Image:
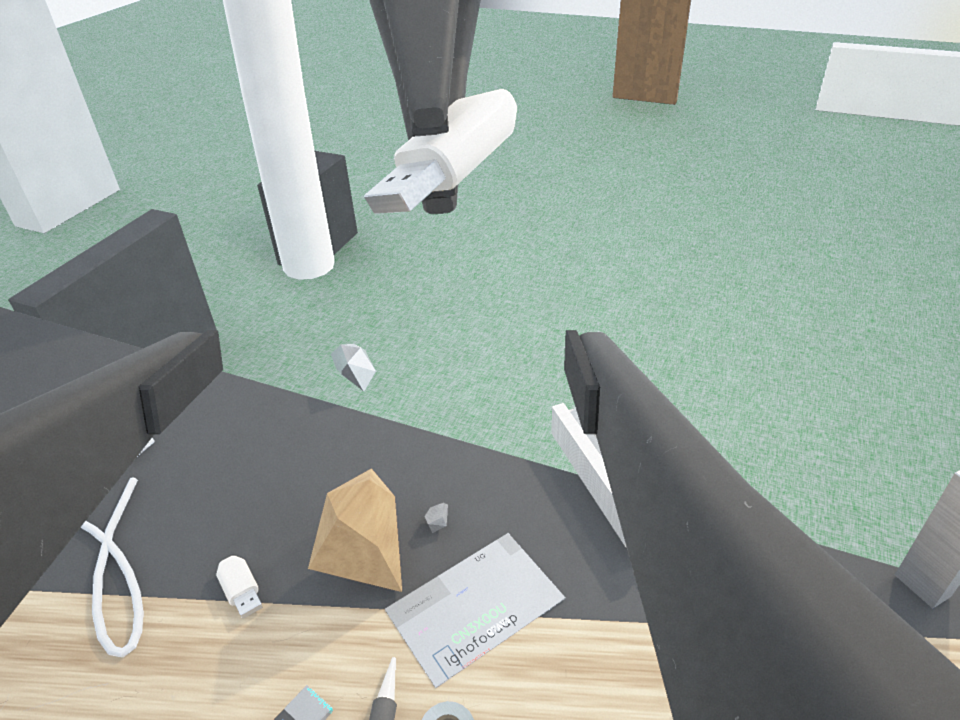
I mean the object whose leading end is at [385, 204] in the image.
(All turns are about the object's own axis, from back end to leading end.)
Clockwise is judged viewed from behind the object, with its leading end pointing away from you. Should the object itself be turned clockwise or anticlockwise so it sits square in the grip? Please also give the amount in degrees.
Anticlockwise, 26°
